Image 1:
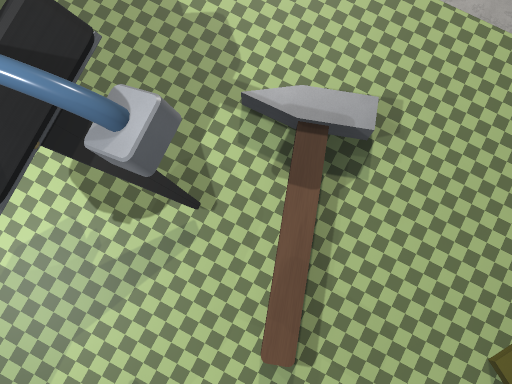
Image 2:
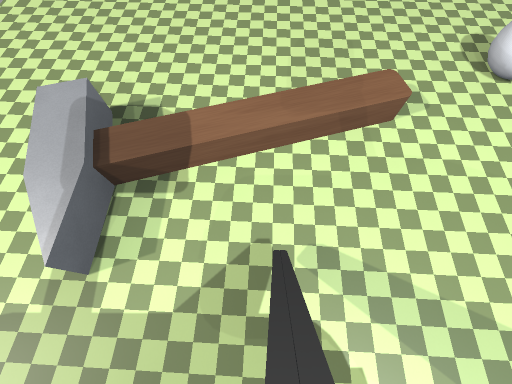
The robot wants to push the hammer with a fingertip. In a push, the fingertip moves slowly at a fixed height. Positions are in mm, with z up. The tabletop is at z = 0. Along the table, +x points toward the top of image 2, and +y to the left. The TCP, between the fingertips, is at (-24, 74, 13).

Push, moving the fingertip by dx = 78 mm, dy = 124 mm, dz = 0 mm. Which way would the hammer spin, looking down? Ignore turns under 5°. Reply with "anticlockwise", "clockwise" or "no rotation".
anticlockwise
